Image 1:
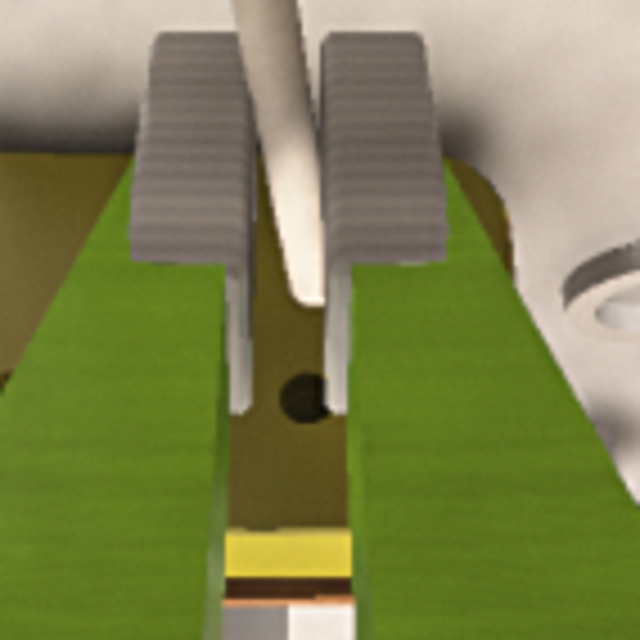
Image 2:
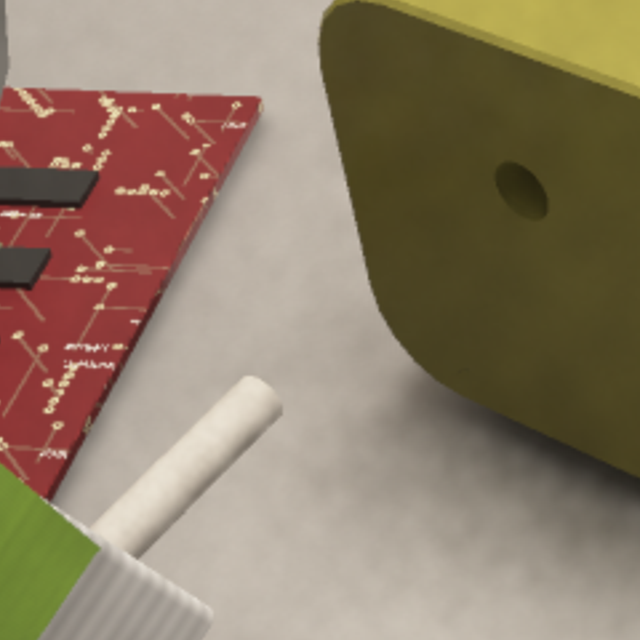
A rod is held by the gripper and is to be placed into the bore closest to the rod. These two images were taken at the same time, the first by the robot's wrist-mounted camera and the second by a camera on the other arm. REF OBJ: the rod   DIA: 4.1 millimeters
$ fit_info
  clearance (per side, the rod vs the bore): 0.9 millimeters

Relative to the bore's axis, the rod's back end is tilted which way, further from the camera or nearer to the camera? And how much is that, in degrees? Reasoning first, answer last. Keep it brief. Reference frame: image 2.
If it were straight, the rod would be seen about 63° from end-on
It's seen about 63° from end-on
Its back end leans 63 - 63 = 0°
So: 0°
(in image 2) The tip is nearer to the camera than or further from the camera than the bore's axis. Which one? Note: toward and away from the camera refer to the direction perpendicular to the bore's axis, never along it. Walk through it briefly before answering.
Image 2: tip at (261, 396), bore at (521, 191)
Image 1: tip at (315, 283), bore at (307, 398)
Let g be the gap along the axis, d the offset away from image 2's camera, and s the offset downward in image 2
s ≈ -0.3 mm
In image 2 it looks 25.5 mm out along the axis: 0.82 g + 0.57 d = 25.5
In image 1 it looks 0.9 mm across the axis (right is positive): 0.72 d - 0.69 s = 0.9
Solving: g = 30.4 mm, d = 1.0 mm
So: further
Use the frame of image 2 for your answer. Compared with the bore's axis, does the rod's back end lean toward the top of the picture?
no
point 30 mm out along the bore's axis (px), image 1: (304, 291)
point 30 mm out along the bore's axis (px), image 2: (272, 392)
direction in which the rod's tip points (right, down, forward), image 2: [0.51, -0.66, 0.56]
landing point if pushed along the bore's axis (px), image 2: (514, 193)
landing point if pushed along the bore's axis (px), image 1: (316, 393)
